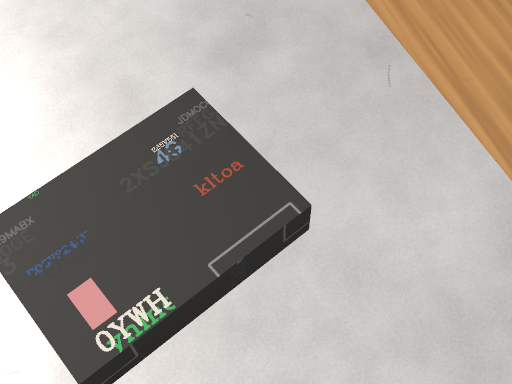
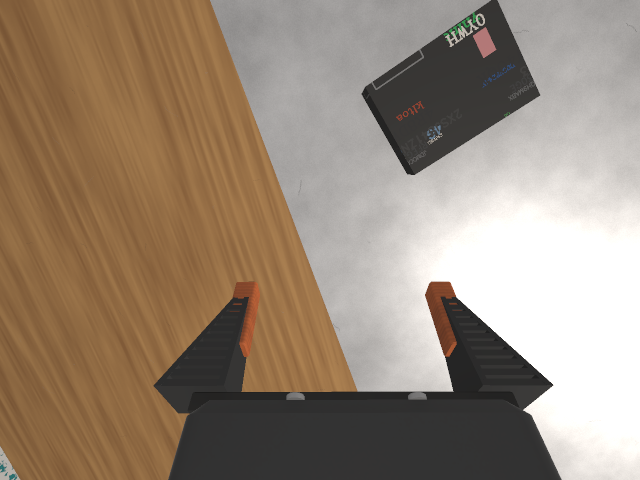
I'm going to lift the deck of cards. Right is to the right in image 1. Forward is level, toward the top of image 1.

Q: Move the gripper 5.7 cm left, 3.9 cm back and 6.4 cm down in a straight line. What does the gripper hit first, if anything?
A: Nothing
